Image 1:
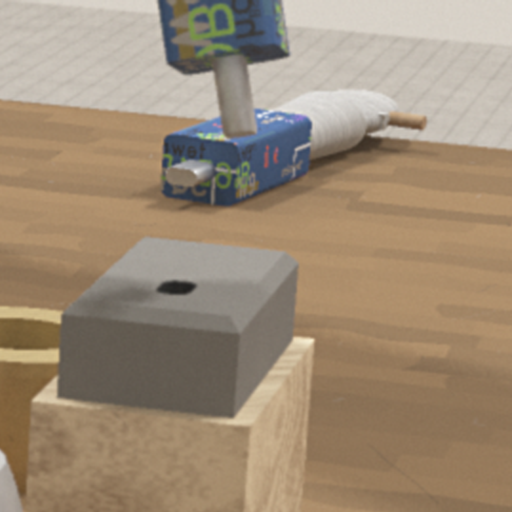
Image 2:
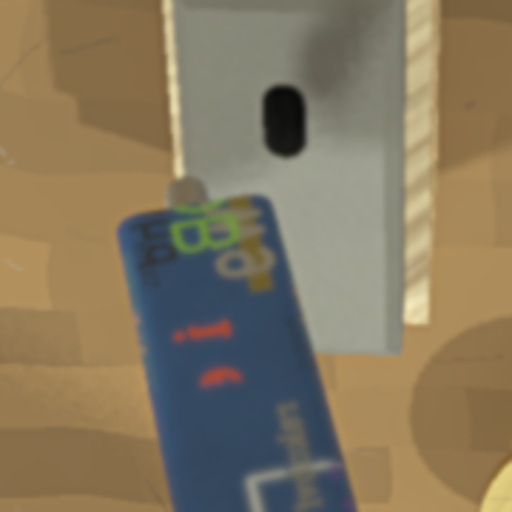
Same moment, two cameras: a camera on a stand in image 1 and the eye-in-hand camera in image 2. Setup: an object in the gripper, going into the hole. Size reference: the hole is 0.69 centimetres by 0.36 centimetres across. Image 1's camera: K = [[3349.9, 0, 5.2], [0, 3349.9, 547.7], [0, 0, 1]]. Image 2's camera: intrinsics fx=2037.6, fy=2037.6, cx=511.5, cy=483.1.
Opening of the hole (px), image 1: (176, 287)
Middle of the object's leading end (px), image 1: (240, 134)
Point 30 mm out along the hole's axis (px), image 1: (195, 9)
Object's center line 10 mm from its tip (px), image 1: (226, 40)
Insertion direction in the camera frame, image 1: [-0.05, 0.95, 0.31]
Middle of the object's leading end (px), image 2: (188, 206)
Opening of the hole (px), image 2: (284, 121)
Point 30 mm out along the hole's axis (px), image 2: (248, 304)
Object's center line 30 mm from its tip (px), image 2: (256, 494)
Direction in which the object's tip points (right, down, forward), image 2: [-0.26, -0.75, 0.61]
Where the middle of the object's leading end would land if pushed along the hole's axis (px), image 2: (214, 107)
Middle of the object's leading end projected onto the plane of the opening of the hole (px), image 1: (228, 295)
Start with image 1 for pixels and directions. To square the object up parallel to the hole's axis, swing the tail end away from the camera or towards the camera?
Towards
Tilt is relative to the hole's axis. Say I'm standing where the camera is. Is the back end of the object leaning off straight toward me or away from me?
Away
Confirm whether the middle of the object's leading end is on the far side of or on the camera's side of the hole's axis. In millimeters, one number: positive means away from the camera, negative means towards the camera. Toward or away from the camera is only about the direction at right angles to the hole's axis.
-2.2
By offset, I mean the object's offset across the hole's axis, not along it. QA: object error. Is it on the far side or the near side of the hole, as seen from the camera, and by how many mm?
Near side, 2.2 mm
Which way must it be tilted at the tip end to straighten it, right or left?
left
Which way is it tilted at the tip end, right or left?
right
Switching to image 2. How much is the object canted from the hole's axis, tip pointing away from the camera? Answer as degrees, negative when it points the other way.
-9.9
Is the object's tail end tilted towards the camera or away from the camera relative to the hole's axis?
Away
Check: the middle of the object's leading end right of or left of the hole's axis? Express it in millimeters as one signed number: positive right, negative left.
-6.0
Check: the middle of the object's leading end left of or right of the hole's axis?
Left
